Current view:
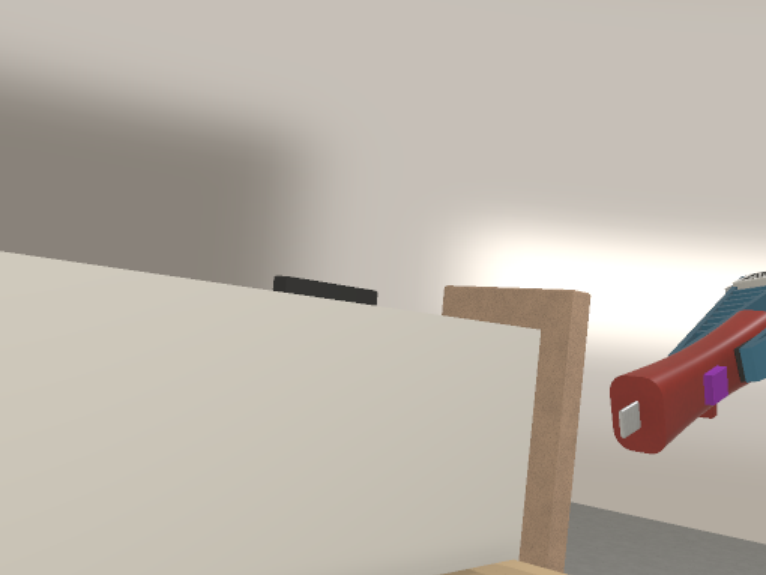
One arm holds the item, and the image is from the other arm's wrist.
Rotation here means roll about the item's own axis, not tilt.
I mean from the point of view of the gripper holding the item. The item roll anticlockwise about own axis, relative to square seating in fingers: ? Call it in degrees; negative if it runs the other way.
10
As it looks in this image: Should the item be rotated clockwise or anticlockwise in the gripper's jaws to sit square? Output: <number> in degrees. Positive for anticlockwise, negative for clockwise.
10
